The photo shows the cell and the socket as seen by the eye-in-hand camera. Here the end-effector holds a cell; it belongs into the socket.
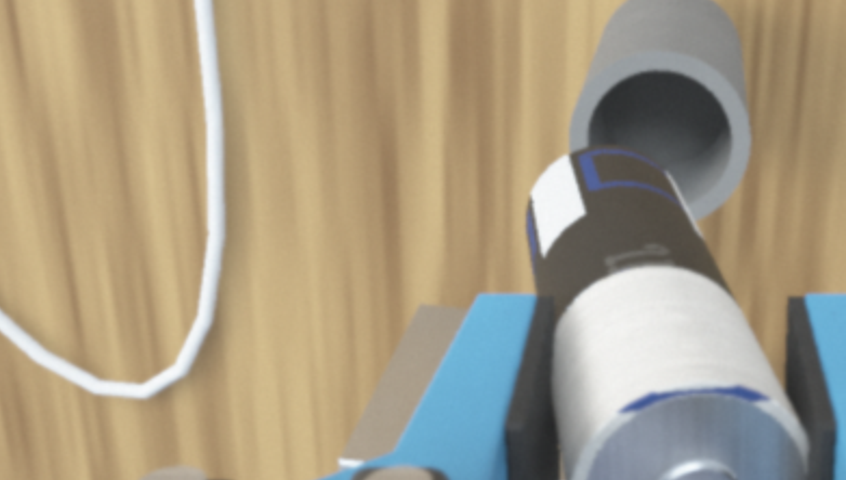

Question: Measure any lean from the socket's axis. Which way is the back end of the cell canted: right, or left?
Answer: It's canted right.
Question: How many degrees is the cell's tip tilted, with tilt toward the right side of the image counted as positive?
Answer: -10.3°
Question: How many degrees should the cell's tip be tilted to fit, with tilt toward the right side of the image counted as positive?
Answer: 10.3°
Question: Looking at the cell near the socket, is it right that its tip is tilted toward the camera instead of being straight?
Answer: No
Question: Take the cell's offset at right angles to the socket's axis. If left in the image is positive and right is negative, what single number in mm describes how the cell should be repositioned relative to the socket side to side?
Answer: -5.9 mm
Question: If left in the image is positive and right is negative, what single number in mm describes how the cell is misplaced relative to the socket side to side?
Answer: +5.9 mm
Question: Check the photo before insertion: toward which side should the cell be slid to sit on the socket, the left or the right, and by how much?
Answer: The right, 5.9 mm
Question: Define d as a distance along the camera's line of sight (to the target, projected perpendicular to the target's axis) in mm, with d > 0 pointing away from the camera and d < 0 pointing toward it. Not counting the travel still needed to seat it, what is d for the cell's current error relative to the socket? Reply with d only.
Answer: -1.0
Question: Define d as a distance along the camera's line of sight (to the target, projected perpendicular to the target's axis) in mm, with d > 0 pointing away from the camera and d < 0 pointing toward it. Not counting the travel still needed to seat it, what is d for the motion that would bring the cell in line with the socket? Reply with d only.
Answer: 1.0
